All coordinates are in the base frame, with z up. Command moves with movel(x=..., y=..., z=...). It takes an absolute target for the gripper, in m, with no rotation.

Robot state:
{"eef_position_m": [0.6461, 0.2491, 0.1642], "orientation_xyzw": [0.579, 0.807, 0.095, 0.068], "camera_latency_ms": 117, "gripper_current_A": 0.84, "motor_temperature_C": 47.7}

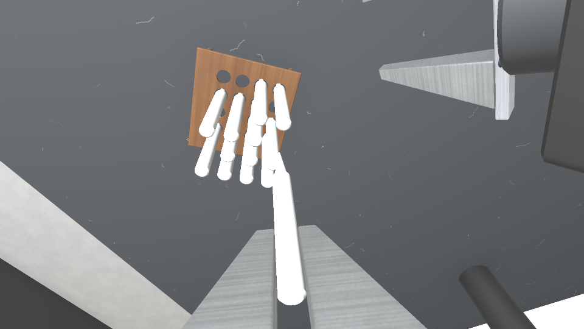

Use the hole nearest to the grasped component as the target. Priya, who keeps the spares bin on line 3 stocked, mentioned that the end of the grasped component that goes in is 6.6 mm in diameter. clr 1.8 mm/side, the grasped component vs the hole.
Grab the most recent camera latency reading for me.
117 ms

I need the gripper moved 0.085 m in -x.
movel(x=0.5611, y=0.2491, z=0.1642)
